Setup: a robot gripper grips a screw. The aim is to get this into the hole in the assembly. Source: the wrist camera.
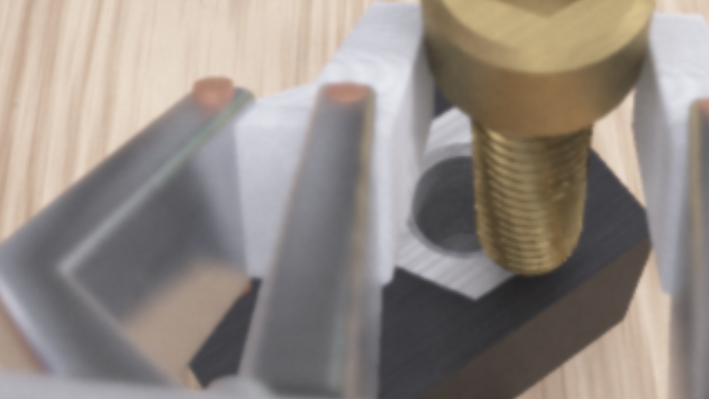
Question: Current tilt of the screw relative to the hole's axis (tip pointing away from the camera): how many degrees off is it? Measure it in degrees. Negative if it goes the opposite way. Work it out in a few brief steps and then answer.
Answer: If it were straight, the screw would be seen about 23° from end-on
It's seen about 25° from end-on
Its upper end leans 25 - 23 = 2° away from the camera, so its tip points towards the camera
So: -2
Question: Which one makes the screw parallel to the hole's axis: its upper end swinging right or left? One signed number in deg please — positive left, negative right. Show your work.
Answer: Tip at (528, 229)
50 mm back along its center line: (533, 86)
If it were straight, that would be at (543, 96)
The difference has a component of 10.2 px left
At about 6.71 px/mm, that's 10.2 / 6.71 = 1.5 mm
Its upper end leans asin(1.5 / 50) = 2° that way, so its tip points right
So: -2
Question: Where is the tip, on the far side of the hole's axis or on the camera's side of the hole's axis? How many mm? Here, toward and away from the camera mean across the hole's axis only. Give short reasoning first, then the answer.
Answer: Tip at (528, 229), hole at (464, 199)
Gap along the axis ≈ 7.2 mm
Pushed straight in, it lands at (526, 243)
Its miss has a component of 41.7 px towards the camera
Scale that way ≈ 4.64 px/mm
Offset = 41.7 / 4.64 = 9.0 mm
So: Camera's side, 9.0 mm
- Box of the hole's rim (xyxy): [410, 151, 518, 249]
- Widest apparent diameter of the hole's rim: 107 px
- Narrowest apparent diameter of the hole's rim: 97 px
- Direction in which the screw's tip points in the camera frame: [-0.06, 0.53, 0.85]
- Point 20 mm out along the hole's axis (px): (463, 153)
